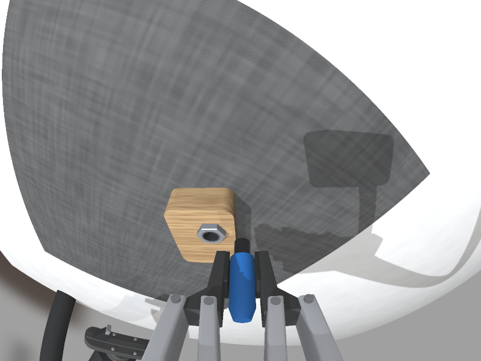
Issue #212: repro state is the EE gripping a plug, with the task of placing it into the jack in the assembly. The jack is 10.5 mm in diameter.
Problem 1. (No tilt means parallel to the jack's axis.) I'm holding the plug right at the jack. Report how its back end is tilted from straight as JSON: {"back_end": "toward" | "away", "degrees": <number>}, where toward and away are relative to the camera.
{"back_end": "toward", "degrees": 4}
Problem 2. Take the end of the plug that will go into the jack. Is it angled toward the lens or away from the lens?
Away from the lens
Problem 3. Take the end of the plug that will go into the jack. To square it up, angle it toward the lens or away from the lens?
Toward the lens
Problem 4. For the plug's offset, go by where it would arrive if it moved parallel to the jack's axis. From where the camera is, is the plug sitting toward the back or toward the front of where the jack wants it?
front
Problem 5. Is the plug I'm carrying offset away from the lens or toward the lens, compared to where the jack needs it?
It's offset toward the lens.
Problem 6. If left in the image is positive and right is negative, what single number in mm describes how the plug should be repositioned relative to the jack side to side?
+20.6 mm
